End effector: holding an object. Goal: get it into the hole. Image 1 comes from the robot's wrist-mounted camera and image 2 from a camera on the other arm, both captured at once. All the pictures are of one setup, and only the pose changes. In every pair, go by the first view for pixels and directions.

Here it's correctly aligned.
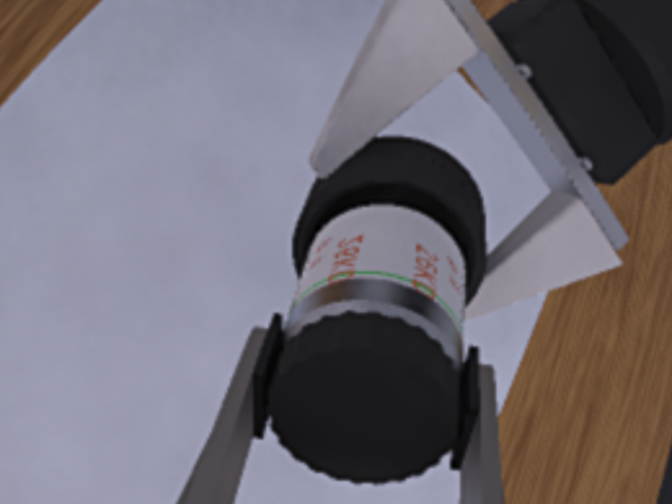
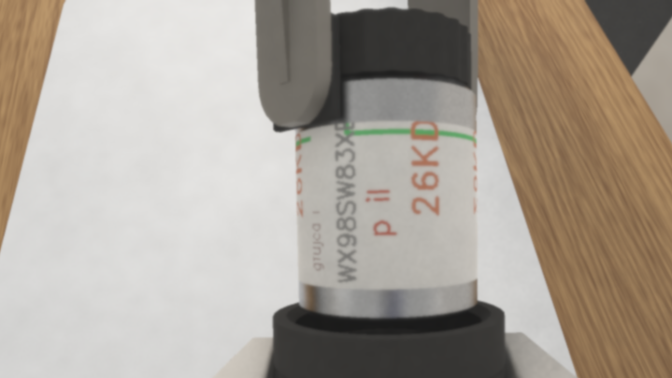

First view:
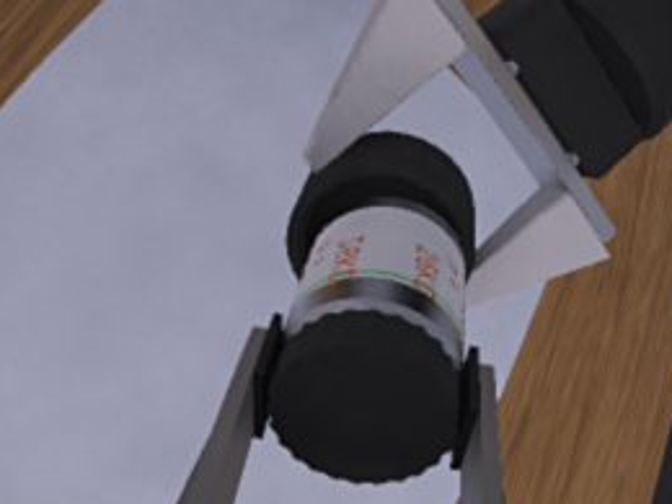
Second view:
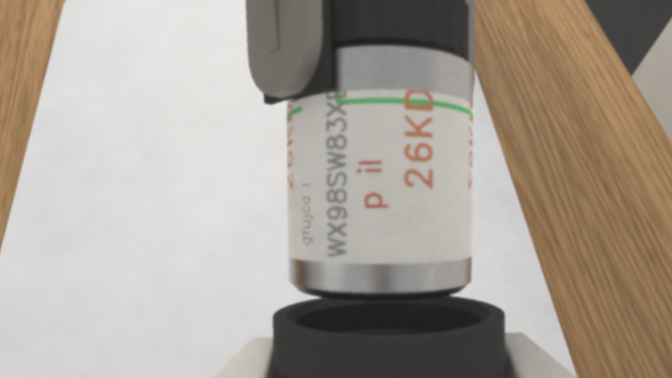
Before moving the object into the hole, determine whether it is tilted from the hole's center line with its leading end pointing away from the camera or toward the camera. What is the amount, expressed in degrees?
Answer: Away, 0.8 deg

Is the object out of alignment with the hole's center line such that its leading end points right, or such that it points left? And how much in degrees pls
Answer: Right, 0.3 deg

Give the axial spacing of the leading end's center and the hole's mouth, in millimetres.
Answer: 6.2 mm

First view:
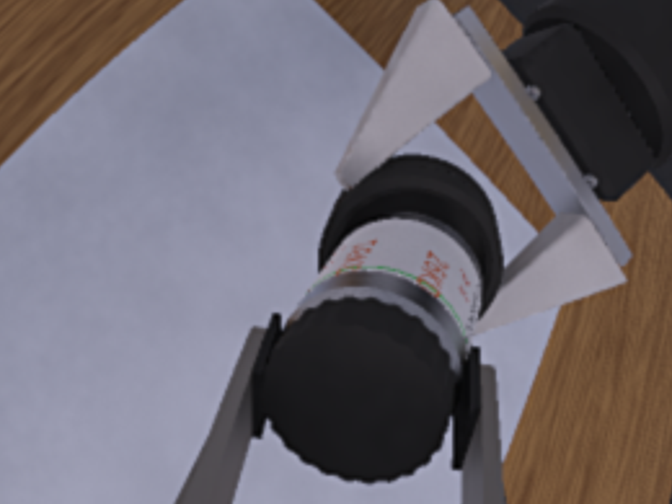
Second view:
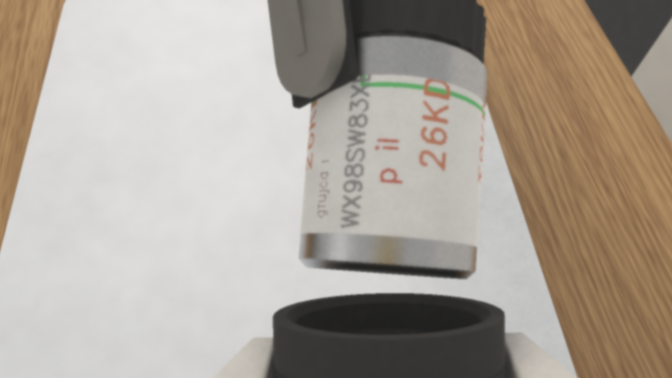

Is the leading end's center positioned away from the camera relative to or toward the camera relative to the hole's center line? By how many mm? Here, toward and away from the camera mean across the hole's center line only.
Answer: Away, 0.6 mm

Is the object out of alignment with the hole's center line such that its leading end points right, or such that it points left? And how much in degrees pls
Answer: Right, 8.2 deg

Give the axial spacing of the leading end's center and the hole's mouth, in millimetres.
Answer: 8.9 mm
